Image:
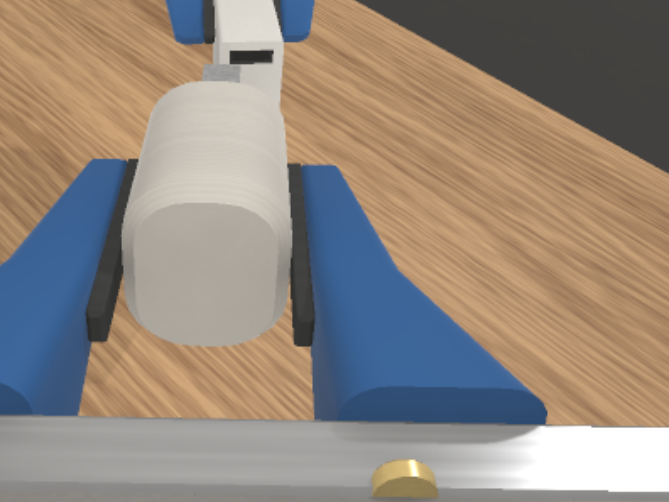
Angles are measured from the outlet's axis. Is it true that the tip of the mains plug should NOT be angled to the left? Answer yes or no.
no
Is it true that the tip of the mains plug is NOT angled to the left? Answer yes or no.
yes
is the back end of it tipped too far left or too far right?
left
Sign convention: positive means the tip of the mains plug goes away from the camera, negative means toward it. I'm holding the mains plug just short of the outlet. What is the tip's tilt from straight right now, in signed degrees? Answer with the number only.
6
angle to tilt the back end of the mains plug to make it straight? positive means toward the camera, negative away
-6°
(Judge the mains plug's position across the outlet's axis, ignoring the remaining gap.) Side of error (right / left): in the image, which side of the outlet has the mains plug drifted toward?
Left
